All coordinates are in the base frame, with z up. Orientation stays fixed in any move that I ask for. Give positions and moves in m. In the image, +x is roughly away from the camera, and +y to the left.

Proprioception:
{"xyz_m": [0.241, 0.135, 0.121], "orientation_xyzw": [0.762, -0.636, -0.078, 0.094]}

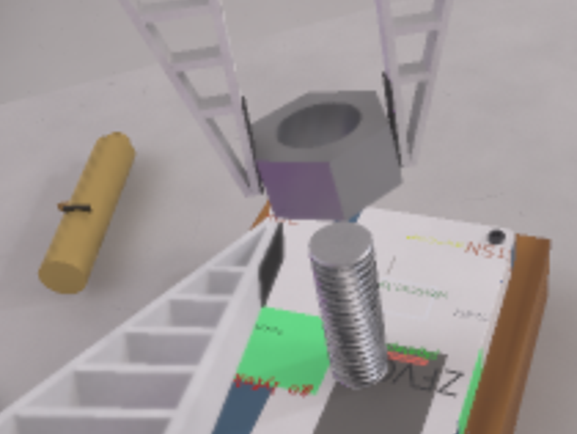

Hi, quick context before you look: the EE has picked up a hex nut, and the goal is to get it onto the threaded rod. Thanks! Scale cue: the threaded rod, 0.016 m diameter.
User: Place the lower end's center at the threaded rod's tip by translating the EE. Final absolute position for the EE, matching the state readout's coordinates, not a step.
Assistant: [0.257, 0.138, 0.089]
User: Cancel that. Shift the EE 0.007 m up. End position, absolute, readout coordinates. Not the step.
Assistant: [0.241, 0.135, 0.128]
